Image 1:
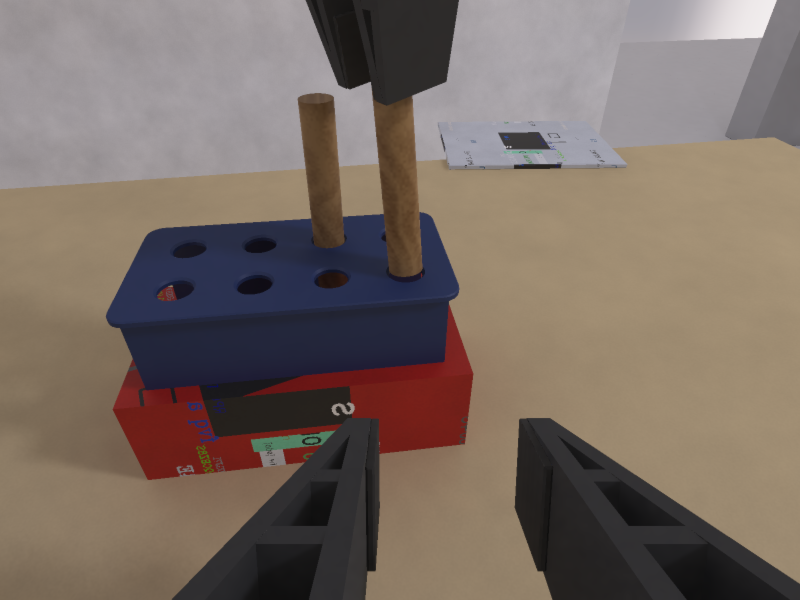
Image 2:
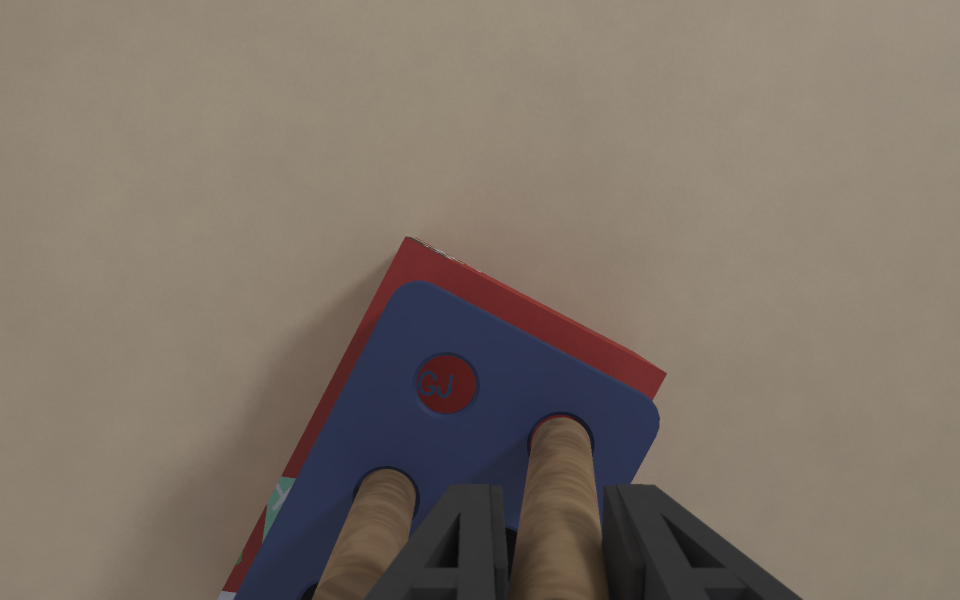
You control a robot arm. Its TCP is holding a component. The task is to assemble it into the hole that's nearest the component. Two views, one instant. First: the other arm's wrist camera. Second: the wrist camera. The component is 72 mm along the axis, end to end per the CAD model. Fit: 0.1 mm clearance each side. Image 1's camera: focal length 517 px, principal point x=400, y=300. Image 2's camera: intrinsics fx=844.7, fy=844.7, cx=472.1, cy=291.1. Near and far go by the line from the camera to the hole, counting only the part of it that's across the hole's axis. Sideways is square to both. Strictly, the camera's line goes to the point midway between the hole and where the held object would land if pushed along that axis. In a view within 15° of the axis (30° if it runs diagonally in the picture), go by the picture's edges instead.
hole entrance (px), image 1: x=405, y=271
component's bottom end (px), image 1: x=405, y=268
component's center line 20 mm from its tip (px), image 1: x=400, y=205
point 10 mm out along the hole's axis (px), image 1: x=405, y=242
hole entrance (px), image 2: x=560, y=445
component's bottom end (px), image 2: x=561, y=446
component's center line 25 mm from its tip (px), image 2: x=560, y=490
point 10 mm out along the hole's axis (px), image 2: x=567, y=460
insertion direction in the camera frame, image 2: [-0.01, -0.06, 1.00]
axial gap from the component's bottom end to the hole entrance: 1.0 mm
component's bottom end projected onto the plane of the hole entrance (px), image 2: x=560, y=444
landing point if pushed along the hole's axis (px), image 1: x=405, y=271
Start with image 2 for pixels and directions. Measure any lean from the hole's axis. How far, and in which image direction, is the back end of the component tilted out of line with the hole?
6° to the left
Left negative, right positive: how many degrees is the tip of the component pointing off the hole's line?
6°
